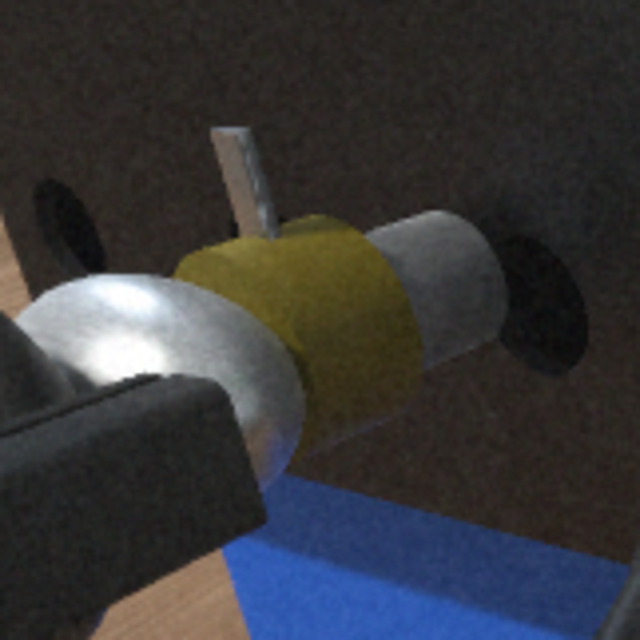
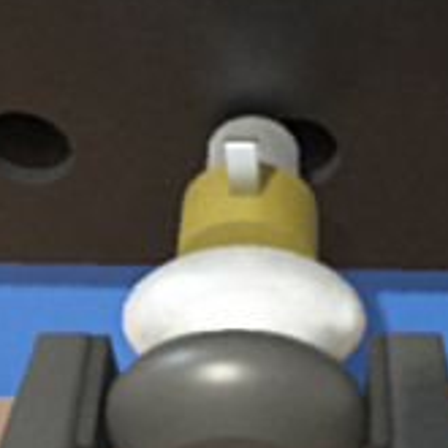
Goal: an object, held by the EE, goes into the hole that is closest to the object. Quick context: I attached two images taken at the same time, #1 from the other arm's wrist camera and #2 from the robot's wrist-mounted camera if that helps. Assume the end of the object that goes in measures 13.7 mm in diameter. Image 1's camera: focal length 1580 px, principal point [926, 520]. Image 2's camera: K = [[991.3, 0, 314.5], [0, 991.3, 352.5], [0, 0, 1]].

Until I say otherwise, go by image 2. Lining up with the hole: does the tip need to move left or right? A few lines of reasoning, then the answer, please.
Tip at [253, 150], hole at [294, 154]
Gap along the axis ≈ 2.9 mm
Pushed straight in, it lands at [254, 137]
Its miss has a component of 40.1 px left
Scale that way ≈ 6.31 px/mm
Offset = 40.1 / 6.31 = 6.4 mm
Answer: right

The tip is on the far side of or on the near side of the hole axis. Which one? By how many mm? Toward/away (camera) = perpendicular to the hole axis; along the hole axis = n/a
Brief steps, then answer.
Image 2: tip at [253, 150], hole at [294, 154]
Image 1: tip at [460, 277], hole at [533, 306]
Let g be the gap along the axis, d the offset away from image 2's camera, and s the offset to the right in image 2
s ≈ -6.4 mm
In image 2 it looks -0.5 mm out along the axis: 0.67 g + 0.74 d + 0.02 s = -0.5
In image 1 it looks -5.3 mm across the axis (down is positive): 0.92 d + 0.39 s = -5.3
Solving: g = 2.8 mm, d = -3.0 mm
Answer: 3.0 mm to the near side

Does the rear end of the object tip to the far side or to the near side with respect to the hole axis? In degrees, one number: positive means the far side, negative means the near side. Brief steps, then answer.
Tip at [253, 150]
50 mm back along its center line: [239, 420]
If it were straight, that would be at [240, 422]
The difference has a component of 1.9 px to the near side
At about 4.27 px/mm, that's 1.9 / 4.27 = 0.4 mm
Its rear end leans asin(0.4 / 50) = 0° that way
Answer: 0
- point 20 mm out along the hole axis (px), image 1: [369, 376]
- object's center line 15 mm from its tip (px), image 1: [335, 325]
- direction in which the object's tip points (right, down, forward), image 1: [0.56, -0.41, 0.72]
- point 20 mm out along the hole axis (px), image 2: [292, 246]
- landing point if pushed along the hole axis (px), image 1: [483, 268]
